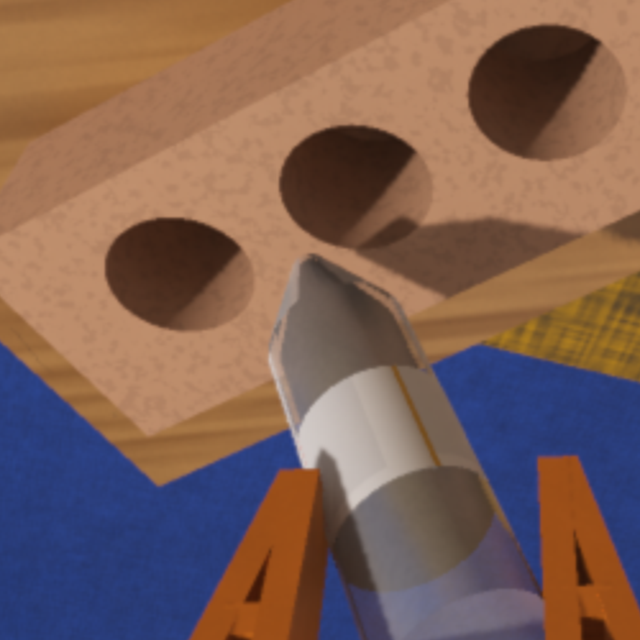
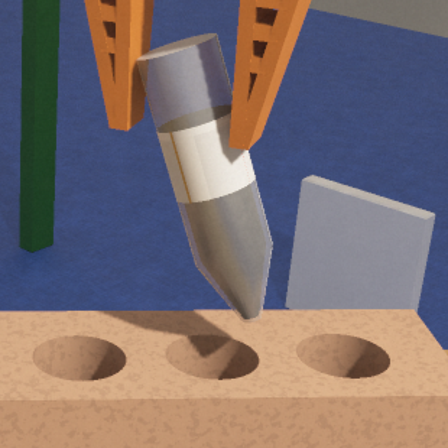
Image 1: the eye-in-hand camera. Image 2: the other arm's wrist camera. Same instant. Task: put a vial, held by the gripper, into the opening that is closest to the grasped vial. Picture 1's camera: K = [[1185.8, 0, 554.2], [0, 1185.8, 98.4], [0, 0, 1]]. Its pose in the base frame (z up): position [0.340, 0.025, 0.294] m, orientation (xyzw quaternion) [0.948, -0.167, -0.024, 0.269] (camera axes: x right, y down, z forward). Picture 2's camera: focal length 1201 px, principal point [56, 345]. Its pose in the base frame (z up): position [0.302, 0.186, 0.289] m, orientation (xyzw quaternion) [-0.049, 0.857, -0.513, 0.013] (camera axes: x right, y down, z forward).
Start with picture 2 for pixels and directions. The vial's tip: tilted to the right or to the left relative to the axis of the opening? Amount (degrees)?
Right, 20.5 degrees
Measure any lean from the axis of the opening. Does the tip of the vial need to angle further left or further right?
Further left
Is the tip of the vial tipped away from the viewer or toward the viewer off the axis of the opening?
Toward
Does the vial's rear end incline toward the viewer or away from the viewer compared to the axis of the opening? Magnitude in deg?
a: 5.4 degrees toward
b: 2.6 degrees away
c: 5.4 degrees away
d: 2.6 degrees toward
c
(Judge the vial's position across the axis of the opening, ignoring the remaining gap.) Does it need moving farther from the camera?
No.
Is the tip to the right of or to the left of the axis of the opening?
Right
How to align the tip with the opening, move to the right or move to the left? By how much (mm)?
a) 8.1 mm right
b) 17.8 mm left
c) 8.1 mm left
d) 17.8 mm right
c
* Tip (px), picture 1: [308, 266]
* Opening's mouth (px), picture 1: [356, 189]
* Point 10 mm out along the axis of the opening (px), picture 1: [349, 232]
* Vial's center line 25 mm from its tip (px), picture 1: [357, 386]
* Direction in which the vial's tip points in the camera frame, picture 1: [-0.40, -0.47, 0.79]
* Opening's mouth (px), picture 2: [212, 356]
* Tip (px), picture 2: [251, 319]
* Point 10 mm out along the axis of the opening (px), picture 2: [216, 317]
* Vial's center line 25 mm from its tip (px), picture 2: [223, 217]
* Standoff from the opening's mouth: 8.0 mm
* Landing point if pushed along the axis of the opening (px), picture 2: [248, 349]
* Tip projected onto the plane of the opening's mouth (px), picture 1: [315, 231]
